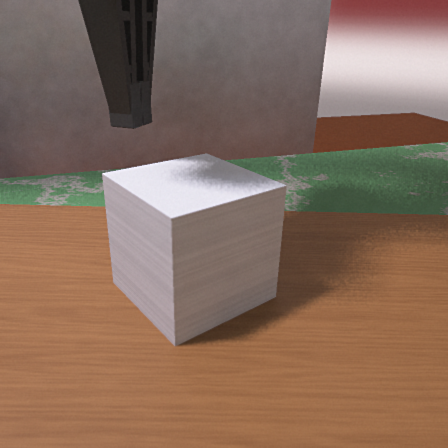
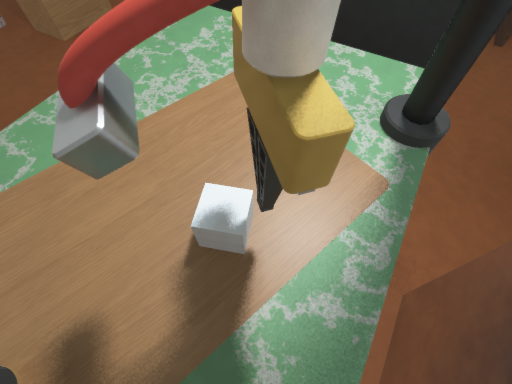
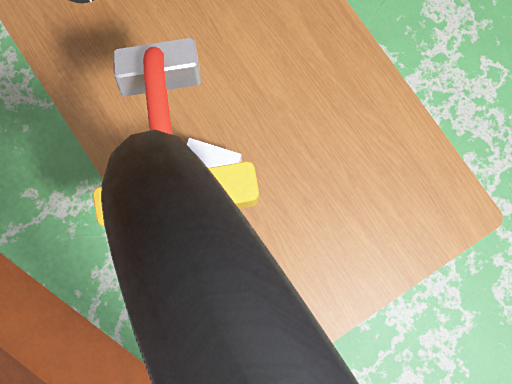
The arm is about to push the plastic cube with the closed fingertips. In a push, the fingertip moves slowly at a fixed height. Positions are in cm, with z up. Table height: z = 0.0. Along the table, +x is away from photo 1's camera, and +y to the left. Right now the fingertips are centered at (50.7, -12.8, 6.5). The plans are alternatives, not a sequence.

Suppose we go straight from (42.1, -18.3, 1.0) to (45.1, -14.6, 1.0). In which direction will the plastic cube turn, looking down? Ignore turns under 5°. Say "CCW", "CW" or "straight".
CW

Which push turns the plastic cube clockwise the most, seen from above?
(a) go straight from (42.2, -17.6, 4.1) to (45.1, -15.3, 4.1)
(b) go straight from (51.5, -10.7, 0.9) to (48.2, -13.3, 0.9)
(a)

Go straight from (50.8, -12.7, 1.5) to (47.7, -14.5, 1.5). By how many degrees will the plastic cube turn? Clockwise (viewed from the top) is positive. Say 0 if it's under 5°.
-30

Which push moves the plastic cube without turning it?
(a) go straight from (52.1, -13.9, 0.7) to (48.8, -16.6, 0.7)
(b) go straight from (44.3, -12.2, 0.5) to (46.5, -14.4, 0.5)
(b)

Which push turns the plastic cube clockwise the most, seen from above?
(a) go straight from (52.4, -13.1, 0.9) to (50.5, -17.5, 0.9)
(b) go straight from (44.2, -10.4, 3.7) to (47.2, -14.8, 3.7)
(a)

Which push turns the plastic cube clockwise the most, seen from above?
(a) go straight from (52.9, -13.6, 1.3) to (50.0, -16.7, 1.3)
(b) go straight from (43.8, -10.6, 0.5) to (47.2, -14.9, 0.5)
(a)
